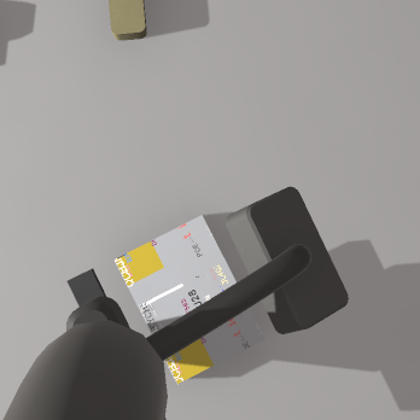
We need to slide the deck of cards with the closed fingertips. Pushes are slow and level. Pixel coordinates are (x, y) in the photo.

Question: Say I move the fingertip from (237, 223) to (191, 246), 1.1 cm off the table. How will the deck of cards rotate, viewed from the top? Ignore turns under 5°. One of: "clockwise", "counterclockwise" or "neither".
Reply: counterclockwise
